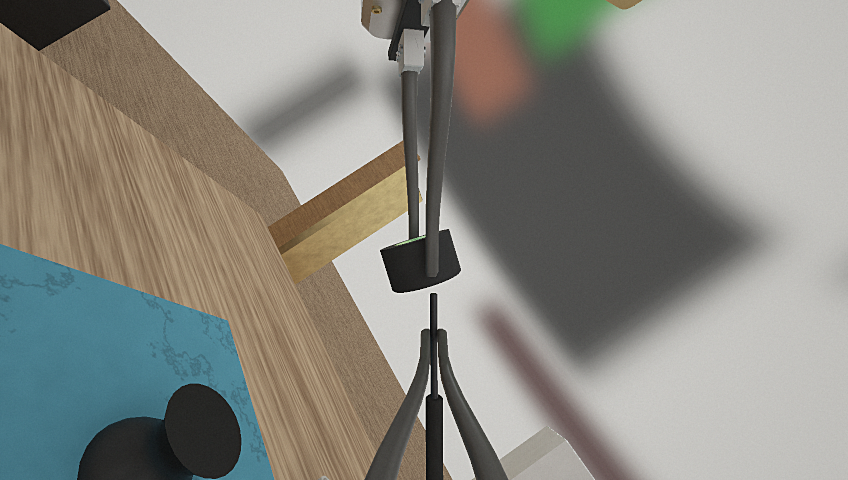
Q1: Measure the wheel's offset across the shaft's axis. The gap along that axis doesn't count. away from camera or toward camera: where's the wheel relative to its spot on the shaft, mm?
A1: away from camera, 3.9 mm

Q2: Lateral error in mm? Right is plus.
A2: -2.9 mm

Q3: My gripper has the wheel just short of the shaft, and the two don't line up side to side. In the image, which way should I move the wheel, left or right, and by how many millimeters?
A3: Right, 2.9 mm

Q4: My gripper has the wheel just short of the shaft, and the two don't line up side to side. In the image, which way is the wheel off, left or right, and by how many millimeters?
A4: Left, 2.9 mm

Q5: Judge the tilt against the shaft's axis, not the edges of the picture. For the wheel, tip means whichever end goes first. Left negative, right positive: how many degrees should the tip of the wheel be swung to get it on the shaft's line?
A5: -16°
